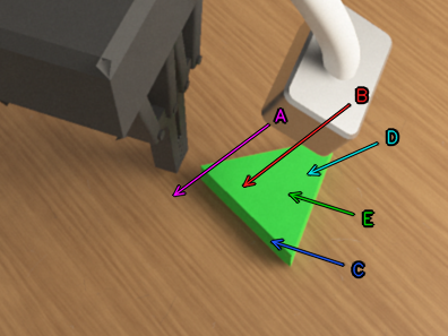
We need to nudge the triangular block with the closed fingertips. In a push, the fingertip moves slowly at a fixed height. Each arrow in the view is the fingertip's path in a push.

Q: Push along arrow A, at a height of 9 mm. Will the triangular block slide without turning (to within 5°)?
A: No
